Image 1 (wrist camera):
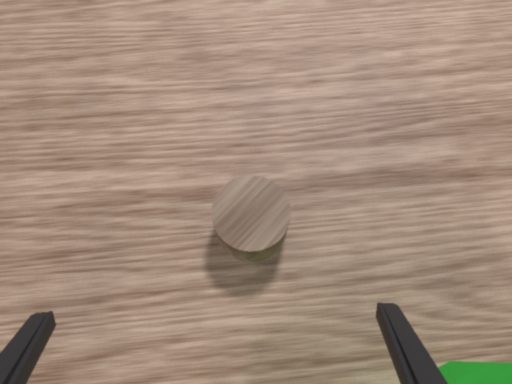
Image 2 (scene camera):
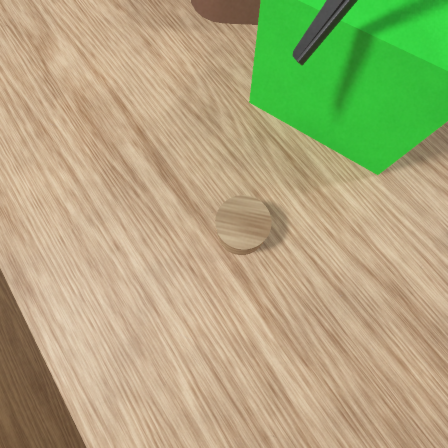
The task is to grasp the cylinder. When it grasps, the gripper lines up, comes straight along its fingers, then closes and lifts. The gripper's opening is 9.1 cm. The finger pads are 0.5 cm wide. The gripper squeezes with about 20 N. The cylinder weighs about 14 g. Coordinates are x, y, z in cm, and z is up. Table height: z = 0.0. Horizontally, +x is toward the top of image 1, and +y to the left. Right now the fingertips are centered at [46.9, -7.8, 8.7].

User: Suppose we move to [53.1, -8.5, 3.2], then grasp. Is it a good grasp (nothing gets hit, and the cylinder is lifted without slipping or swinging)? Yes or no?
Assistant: No

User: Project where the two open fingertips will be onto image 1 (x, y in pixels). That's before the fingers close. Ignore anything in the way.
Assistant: [141, 180] and [350, 175]

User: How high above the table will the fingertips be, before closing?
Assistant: 3.2 cm

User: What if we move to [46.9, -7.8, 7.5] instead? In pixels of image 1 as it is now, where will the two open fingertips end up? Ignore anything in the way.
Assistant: [70, 320] and [366, 312]

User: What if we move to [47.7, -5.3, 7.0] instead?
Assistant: [0, 293] and [283, 285]
